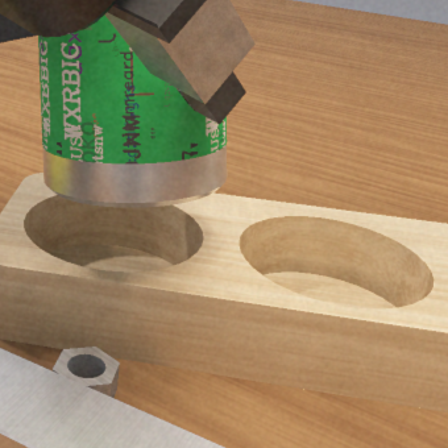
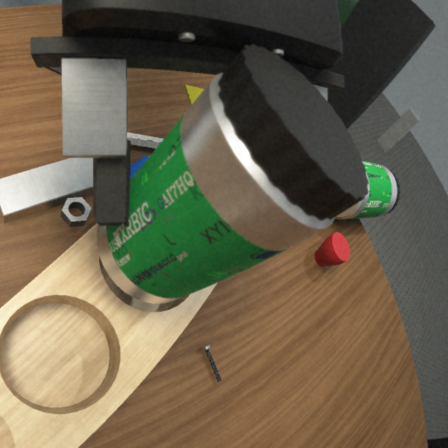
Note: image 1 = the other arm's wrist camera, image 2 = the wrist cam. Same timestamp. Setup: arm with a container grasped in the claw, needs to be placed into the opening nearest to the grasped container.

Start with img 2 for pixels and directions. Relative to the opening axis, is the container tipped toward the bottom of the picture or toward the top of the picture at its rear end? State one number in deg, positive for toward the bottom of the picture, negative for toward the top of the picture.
0
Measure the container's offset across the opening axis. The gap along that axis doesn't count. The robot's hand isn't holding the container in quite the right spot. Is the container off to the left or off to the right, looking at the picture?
It's off to the left.
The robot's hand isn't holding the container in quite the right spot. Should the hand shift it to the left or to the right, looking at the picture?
It should shift it to the right.
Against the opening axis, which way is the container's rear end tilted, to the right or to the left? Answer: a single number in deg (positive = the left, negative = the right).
-9
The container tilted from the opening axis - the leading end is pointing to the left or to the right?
left
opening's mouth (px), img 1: [113, 226]
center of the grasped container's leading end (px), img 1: [134, 182]
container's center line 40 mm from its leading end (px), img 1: [131, 55]
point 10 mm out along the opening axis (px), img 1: [115, 198]
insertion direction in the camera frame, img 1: [-0.07, 0.96, 0.26]
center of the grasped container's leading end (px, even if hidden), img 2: [149, 247]
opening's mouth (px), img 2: [151, 259]
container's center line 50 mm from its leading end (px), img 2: [215, 197]
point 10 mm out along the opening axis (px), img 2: [158, 252]
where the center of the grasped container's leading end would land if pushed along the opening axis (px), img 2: [137, 259]
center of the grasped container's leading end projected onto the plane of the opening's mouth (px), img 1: [129, 236]
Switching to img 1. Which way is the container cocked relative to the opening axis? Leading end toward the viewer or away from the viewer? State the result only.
toward
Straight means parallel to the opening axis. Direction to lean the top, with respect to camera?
Toward the camera.
